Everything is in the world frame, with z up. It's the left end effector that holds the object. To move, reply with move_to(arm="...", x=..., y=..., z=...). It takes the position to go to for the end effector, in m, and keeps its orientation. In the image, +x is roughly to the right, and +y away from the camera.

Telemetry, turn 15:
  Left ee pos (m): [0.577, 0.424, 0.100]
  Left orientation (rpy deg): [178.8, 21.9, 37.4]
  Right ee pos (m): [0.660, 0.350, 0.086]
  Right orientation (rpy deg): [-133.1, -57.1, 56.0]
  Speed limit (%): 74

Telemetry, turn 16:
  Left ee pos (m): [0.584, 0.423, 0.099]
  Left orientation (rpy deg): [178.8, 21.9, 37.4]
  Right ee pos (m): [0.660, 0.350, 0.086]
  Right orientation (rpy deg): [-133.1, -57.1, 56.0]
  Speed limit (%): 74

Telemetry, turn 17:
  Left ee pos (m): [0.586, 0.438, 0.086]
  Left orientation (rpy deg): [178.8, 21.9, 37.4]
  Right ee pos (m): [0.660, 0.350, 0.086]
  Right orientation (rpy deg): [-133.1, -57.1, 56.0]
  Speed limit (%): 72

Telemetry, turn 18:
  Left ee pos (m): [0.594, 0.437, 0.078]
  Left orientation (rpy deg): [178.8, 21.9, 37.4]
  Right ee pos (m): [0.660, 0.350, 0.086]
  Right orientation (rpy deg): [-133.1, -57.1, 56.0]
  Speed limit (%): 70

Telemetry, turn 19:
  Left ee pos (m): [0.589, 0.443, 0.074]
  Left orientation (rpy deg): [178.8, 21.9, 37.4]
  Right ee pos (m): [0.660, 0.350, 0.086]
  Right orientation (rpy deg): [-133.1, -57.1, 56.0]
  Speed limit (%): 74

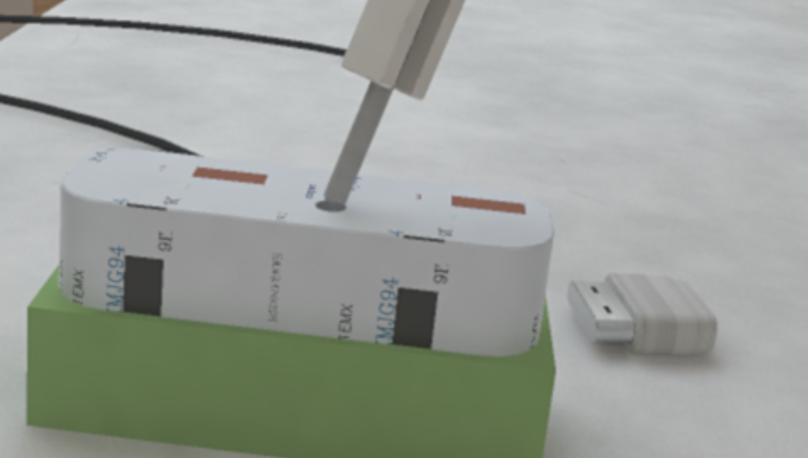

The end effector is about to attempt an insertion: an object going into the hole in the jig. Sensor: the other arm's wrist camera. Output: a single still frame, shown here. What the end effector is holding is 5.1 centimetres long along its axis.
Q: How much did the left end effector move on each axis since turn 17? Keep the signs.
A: [0.003, 0.005, -0.012]
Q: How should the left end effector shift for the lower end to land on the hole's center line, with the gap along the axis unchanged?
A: move_to(arm="left", x=0.589, y=0.443, z=0.074)
